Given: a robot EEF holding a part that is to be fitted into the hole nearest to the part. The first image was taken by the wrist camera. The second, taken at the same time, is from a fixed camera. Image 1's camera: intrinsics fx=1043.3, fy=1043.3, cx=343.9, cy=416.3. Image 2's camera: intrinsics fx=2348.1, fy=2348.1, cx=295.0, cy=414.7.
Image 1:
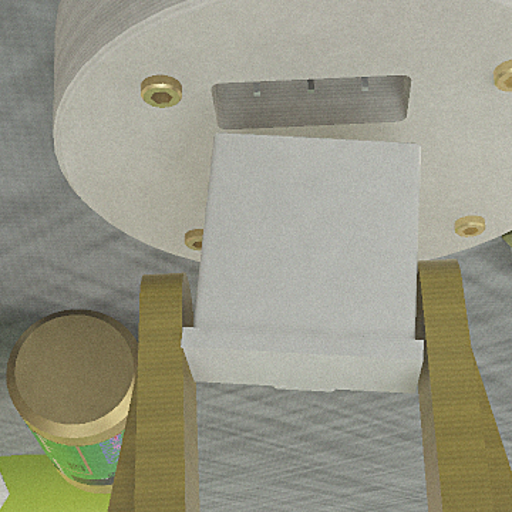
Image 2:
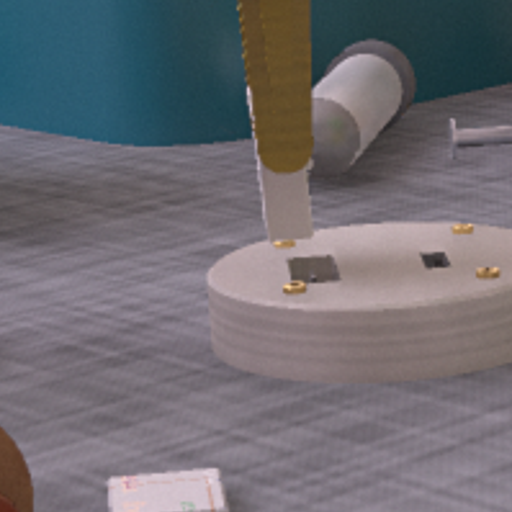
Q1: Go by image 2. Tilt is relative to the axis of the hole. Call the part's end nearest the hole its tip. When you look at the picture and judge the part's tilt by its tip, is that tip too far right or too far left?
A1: The tip is too far right.
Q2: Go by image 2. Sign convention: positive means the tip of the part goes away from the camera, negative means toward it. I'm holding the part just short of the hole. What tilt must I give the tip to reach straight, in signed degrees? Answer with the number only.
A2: -7
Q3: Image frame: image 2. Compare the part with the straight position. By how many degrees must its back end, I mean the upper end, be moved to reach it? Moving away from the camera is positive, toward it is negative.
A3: +7°
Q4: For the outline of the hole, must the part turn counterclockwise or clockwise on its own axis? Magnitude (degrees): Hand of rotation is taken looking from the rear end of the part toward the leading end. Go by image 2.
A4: 0°
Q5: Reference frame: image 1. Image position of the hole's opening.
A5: (311, 103)
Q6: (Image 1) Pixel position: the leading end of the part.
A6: (317, 159)
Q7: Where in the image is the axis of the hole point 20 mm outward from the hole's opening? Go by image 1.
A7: (322, 269)
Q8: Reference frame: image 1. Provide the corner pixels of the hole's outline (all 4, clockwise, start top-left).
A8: (209, 83), (412, 74), (406, 121), (218, 130)
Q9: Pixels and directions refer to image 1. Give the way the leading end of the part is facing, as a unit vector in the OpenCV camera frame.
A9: [0.05, -0.94, 0.33]
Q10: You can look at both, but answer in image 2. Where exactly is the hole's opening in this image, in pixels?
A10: (313, 269)
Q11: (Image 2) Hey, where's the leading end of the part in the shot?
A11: (287, 222)
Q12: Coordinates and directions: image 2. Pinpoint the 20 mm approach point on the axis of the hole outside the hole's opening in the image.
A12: (306, 165)
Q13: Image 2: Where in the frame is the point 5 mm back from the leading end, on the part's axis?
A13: (284, 197)
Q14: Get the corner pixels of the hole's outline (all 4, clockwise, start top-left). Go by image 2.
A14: (286, 258), (333, 254), (341, 281), (292, 284)
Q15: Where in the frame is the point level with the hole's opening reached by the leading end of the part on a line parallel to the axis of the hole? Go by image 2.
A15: (290, 271)
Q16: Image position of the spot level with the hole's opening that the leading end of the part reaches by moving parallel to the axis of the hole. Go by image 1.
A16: (312, 80)
